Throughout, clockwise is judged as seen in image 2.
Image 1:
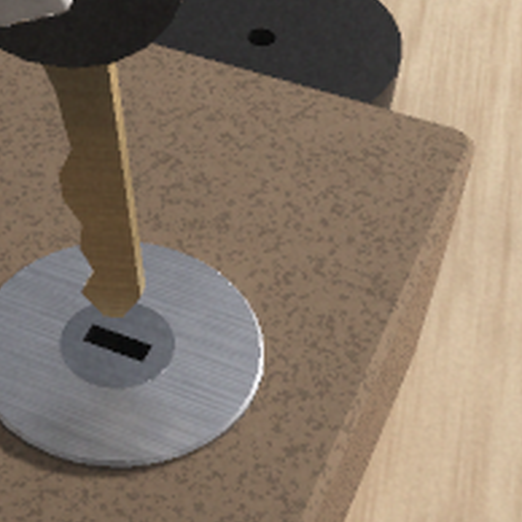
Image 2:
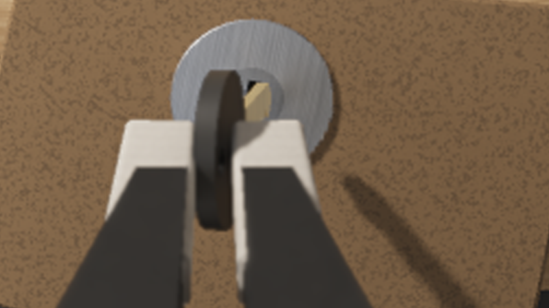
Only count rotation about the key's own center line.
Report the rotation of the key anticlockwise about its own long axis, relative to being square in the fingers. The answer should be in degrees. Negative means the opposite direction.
+1

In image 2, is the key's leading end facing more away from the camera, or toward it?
away
